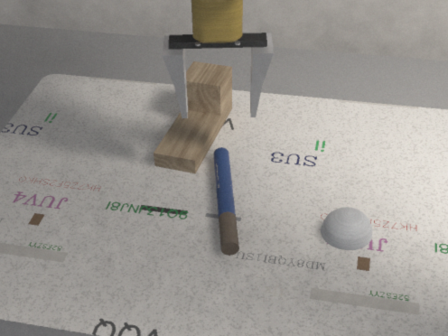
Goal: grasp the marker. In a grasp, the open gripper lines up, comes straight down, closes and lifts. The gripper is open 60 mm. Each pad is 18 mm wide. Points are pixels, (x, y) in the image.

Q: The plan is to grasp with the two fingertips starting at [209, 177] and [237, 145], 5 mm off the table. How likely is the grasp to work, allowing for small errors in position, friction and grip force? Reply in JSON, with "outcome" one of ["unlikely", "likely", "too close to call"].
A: {"outcome": "unlikely"}
